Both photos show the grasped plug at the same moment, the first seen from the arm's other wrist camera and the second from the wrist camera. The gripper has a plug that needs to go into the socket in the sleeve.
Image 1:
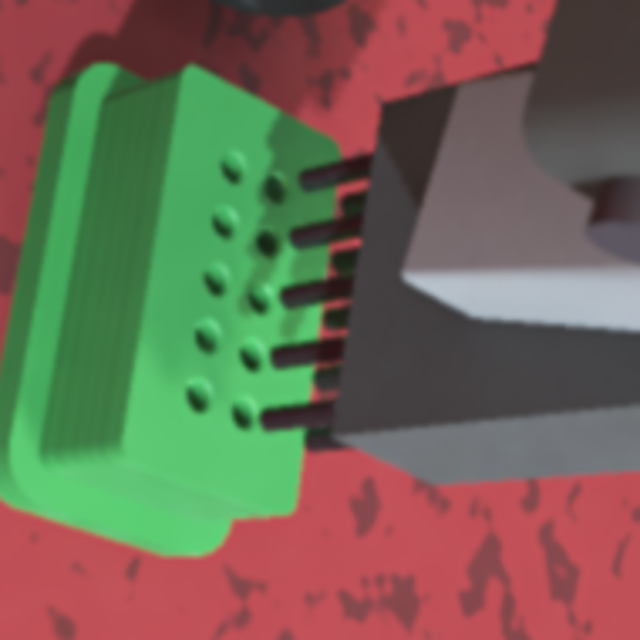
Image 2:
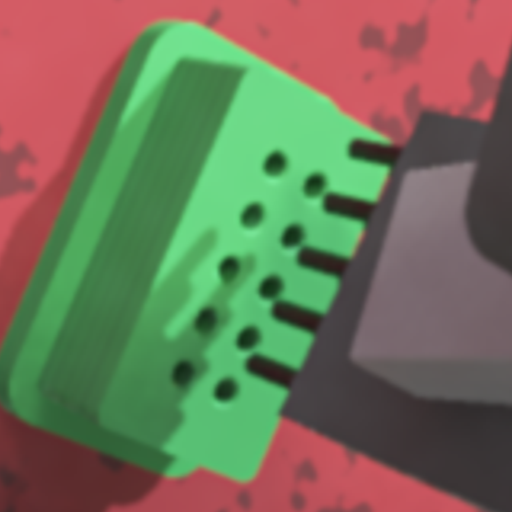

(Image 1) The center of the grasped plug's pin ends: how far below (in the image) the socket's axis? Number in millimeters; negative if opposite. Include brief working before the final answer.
Leading end at [308, 308], socket at [239, 289]
Gap along the axis ≈ 6.1 mm
Pushed straight in, it lands at [233, 323]
Its miss has a component of 32.6 px toward the bottom of the picture
Scale that way ≈ 17.37 px/mm
Offset = 32.6 / 17.37 = 1.9 mm
=> +1.9
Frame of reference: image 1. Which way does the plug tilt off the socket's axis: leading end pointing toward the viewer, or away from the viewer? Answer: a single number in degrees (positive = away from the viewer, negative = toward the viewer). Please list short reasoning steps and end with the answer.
If it were straight, the plug would be seen about 46° from end-on
It's seen about 48° from end-on
Its tail end leans 48 - 46 = 2° away from the viewer, so its leading end points toward the viewer
=> -2
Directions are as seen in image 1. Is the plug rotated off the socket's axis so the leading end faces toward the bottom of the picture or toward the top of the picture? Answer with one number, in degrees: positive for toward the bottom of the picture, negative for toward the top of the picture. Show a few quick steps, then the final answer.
Leading end at [308, 308]
10 mm back along its center line: [454, 283]
If it were straight, that would be at [449, 281]
The difference has a component of 3.0 px toward the bottom of the picture
At about 19.73 px/mm, that's 3.0 / 19.73 = 0.2 mm
Its tail end leans asin(0.2 / 10) = 1° that way, so its leading end points toward the top of the picture
=> -1
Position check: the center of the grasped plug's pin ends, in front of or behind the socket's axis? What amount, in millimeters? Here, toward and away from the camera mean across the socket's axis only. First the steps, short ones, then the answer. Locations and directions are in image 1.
Image 1: leading end at [308, 308], socket at [239, 289]
Image 2: leading end at [326, 267], socket at [250, 280]
Let g be the gap along the axis, d the offset away from image 1's camera, and s the offset downward in image 1
s ≈ 1.9 mm
In image 1 it looks 3.5 mm out along the axis: 0.7 g + 0.72 d - 0.01 s = 3.5
In image 2 it looks 3.9 mm out along the axis: 0.61 g - 0.74 d - 0.28 s = 3.9
Solving: g = 6.1 mm, d = -1.0 mm
=> in front, 1.0 mm
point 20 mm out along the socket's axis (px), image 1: [515, 230]
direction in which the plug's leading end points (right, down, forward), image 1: [-0.64, 0.16, 0.75]
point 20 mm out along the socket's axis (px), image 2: [473, 355]
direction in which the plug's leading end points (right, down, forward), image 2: [-0.45, -0.21, 0.87]
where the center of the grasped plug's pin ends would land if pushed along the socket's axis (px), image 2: [265, 249]
